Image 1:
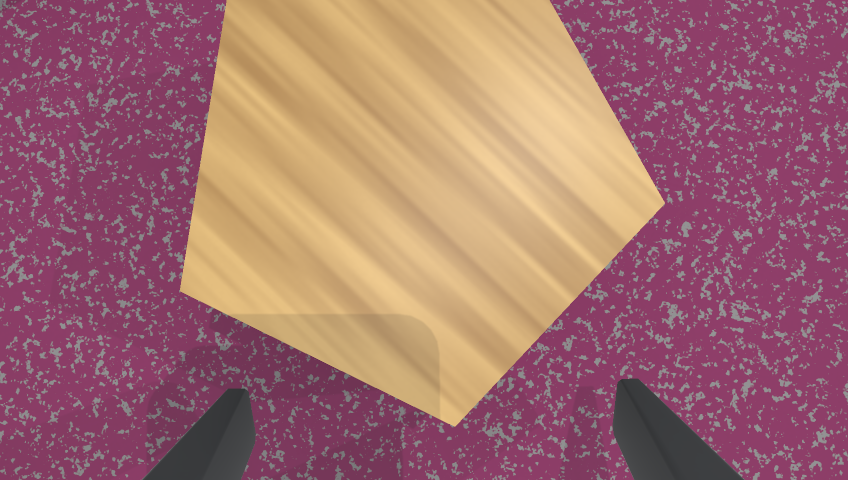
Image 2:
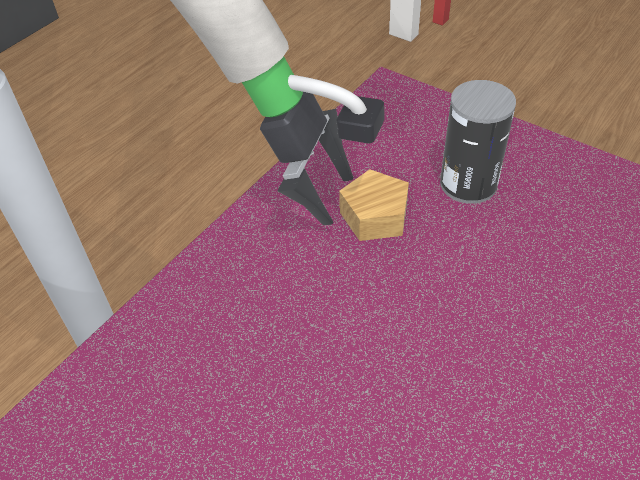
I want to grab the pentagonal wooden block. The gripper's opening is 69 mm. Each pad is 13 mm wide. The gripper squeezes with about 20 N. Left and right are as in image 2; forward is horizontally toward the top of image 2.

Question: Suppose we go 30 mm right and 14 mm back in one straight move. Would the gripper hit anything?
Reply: Yes.
